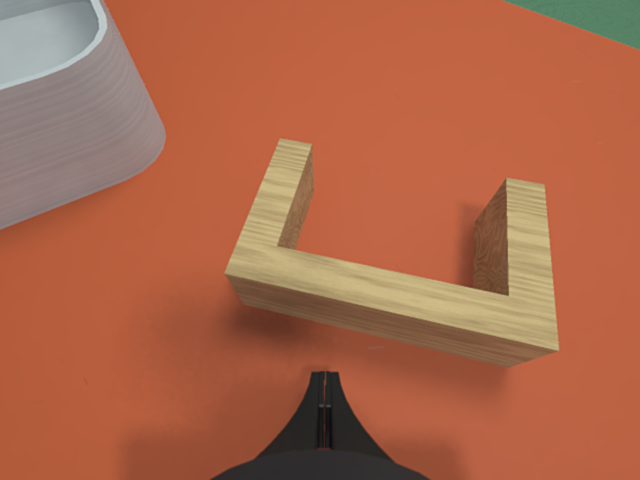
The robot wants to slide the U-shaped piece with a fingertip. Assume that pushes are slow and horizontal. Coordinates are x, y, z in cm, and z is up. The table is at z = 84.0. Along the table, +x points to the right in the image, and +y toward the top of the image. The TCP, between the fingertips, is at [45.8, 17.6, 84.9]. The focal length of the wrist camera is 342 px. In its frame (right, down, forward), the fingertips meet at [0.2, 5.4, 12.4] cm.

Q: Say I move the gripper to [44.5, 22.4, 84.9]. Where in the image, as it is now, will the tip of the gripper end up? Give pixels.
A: [294, 271]

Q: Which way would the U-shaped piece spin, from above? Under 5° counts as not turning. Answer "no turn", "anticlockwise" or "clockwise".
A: clockwise
